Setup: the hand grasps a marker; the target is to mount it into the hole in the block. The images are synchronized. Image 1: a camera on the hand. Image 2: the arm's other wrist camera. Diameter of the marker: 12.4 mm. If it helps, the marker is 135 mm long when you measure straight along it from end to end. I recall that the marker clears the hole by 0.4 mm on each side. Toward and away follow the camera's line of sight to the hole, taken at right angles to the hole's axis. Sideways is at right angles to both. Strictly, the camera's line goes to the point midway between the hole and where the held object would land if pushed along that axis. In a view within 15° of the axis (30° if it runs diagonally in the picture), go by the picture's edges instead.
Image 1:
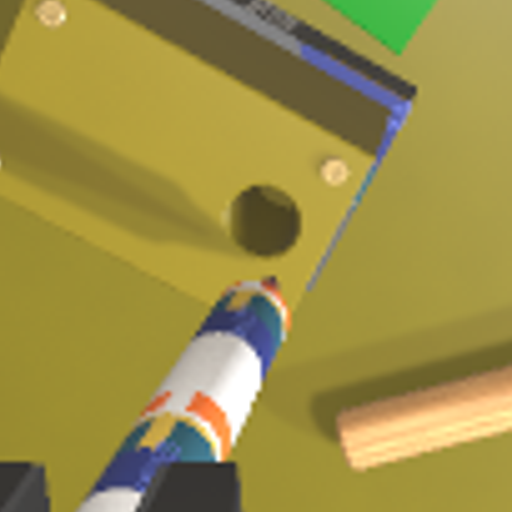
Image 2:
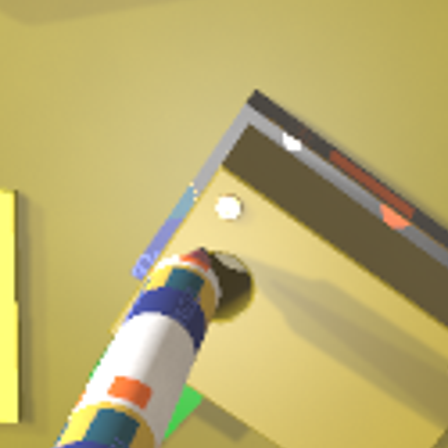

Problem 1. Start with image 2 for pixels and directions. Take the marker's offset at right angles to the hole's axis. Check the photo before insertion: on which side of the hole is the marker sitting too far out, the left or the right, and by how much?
The left, 5.7 mm

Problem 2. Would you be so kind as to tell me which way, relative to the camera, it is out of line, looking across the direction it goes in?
Toward the camera

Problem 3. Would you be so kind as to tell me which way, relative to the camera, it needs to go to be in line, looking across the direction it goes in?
Away from the camera

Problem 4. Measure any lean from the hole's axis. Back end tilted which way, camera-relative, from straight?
Away from the camera.

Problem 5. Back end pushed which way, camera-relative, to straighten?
Toward the camera.

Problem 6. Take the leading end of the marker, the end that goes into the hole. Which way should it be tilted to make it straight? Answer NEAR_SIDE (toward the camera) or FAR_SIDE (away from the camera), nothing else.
FAR_SIDE
